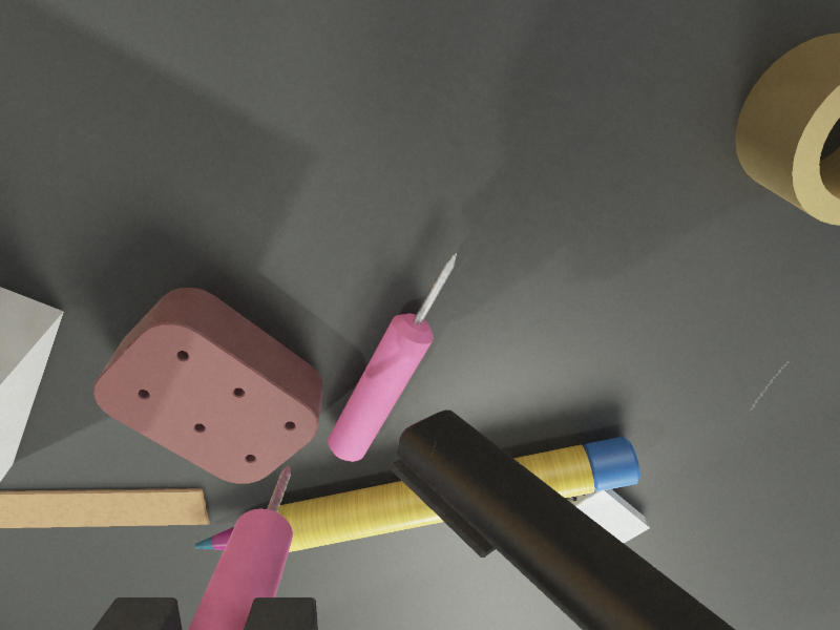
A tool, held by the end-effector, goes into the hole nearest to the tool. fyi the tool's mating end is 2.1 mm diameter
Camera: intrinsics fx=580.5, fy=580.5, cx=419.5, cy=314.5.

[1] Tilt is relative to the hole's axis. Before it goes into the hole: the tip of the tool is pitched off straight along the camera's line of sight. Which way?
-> Away from the lens
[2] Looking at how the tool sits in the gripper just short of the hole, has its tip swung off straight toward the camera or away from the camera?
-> Its tip has swung 12.0° away from the camera.
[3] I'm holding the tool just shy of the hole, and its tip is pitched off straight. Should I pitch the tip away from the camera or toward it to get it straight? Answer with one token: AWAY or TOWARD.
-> TOWARD
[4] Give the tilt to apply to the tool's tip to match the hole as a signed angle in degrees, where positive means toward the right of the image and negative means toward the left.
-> -6.5°
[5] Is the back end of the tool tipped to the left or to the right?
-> left
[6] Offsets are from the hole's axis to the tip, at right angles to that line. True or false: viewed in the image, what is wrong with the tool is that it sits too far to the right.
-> True
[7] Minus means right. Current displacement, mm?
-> -1.3 mm
